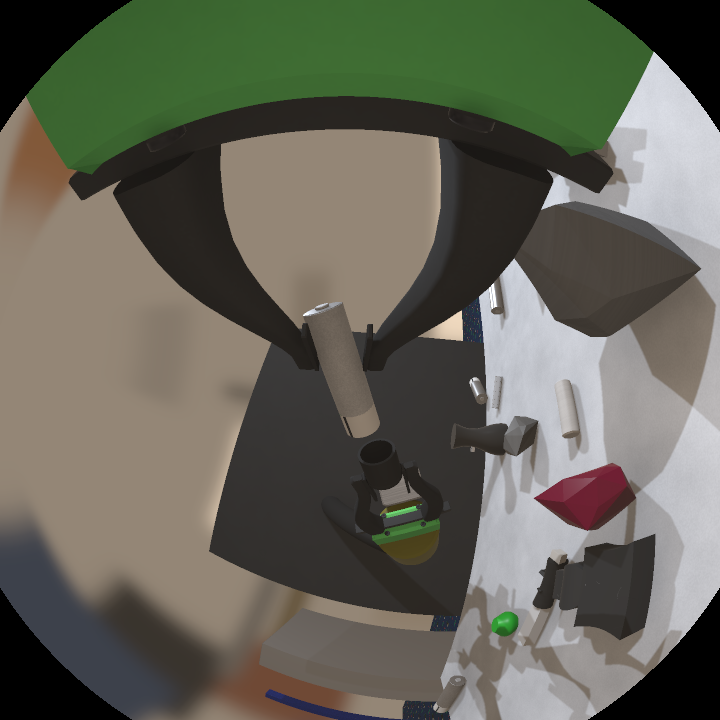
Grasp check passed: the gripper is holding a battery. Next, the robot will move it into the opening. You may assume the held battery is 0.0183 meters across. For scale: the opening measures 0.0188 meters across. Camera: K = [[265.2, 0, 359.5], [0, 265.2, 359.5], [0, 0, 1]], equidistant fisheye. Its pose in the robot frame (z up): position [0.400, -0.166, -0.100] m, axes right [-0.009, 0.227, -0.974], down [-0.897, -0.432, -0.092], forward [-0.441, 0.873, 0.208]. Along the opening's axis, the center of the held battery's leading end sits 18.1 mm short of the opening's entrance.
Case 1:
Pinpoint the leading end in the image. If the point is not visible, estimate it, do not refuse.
(363, 426)
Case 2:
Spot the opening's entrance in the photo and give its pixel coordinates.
(376, 451)
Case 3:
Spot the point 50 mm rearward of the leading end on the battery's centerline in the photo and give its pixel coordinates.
(332, 339)
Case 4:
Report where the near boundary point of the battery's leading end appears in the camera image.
(366, 436)
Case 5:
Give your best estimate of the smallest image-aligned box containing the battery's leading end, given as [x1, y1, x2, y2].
[346, 416, 380, 438]
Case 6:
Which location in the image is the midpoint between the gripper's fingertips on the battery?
(340, 365)
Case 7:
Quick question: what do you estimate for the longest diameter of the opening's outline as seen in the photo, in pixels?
33 px
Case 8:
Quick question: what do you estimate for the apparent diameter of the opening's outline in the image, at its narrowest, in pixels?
22 px
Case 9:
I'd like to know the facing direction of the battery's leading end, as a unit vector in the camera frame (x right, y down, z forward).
[0.28, 0.89, 0.37]
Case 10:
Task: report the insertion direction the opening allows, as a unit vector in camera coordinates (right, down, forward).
[0.27, 0.89, 0.37]
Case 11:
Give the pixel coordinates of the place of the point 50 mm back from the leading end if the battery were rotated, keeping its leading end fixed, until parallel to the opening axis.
(333, 339)
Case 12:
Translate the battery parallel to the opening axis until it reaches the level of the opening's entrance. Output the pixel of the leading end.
(371, 451)
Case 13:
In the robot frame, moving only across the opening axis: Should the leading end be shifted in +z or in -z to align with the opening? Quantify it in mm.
-z, 2.6 mm
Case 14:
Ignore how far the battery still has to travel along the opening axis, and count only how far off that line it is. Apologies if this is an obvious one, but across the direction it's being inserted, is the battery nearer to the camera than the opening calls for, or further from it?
further
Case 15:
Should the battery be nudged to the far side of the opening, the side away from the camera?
No
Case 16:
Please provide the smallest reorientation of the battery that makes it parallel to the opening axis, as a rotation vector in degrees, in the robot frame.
[0, 0, 0]
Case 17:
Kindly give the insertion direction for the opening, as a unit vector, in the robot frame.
[-0.96, 0.00, -0.27]
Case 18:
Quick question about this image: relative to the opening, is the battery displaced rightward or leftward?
It's displaced leftward.
